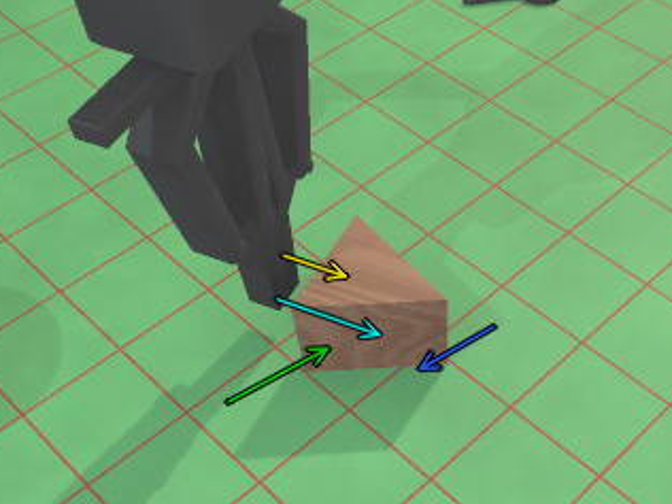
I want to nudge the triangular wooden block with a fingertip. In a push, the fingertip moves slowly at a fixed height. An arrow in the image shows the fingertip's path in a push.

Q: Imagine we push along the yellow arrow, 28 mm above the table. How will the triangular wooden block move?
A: It slides along with almost no turn.
